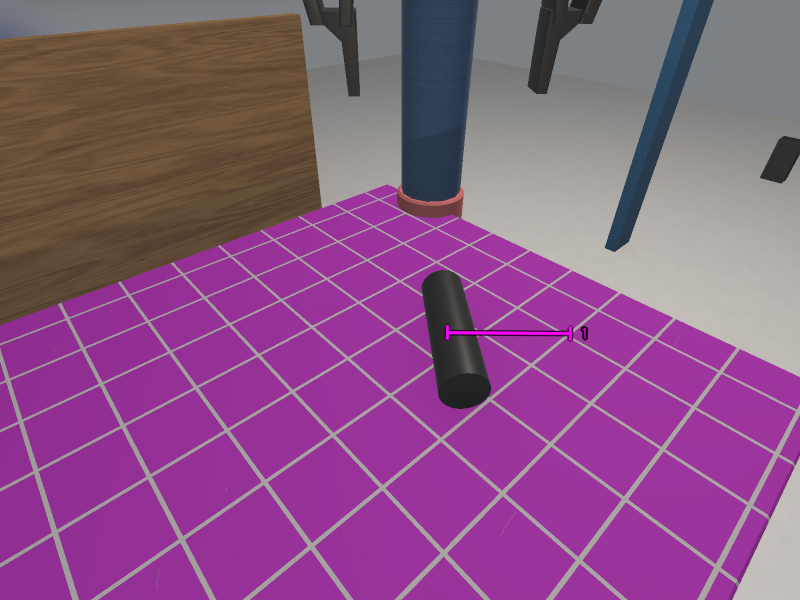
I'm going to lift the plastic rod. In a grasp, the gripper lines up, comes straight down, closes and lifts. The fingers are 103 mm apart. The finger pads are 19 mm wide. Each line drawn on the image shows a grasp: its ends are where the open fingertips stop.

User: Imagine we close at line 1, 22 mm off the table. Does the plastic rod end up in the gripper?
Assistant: No

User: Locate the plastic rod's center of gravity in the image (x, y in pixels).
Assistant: (451, 332)
